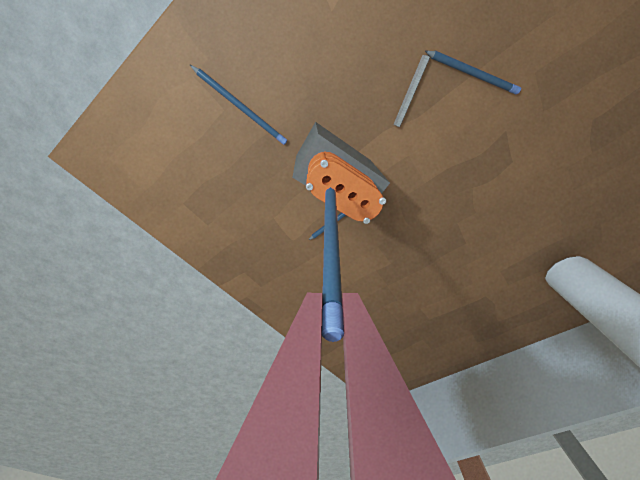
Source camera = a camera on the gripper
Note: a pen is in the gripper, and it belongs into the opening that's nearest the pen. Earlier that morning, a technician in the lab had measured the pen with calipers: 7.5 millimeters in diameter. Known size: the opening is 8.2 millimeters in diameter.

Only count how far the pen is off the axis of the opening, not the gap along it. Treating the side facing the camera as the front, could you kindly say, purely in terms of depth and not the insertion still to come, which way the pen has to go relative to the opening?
Toward the back
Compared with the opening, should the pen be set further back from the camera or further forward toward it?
Further back
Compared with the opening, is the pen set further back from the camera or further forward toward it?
Further forward
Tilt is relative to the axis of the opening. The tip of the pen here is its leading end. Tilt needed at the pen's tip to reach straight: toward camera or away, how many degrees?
Away, 2°
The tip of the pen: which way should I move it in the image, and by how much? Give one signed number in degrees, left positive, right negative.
5°
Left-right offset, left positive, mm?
-1.7 mm
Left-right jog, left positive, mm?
1.7 mm
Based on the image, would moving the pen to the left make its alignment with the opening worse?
No
